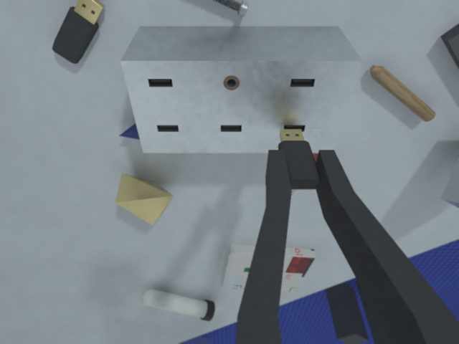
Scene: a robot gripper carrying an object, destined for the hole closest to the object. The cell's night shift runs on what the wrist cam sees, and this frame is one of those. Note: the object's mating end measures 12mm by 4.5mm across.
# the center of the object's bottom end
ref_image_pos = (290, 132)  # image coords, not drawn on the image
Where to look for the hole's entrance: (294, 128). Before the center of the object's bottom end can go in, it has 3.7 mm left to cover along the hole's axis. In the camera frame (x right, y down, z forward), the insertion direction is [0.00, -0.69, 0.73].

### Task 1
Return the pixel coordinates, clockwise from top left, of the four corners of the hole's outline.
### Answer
(284, 125), (305, 125), (304, 131), (283, 131)
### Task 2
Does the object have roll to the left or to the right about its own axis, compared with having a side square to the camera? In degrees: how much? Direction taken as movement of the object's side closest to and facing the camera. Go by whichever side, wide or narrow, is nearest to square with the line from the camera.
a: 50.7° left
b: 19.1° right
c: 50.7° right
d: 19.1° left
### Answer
b
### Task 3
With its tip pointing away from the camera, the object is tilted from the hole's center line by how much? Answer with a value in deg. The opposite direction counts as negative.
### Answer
2.1
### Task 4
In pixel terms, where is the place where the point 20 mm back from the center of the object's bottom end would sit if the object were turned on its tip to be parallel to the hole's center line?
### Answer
(295, 155)
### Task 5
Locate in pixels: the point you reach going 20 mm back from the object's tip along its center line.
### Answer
(296, 154)
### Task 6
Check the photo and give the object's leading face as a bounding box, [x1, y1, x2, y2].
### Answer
[279, 129, 301, 135]
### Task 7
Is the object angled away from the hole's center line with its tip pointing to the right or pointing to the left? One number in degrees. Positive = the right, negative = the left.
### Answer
-0.9
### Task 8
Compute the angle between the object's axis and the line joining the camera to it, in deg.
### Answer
37.0
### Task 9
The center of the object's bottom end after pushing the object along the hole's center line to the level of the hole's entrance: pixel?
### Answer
(289, 128)
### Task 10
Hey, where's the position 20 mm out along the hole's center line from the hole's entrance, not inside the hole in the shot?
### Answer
(300, 151)
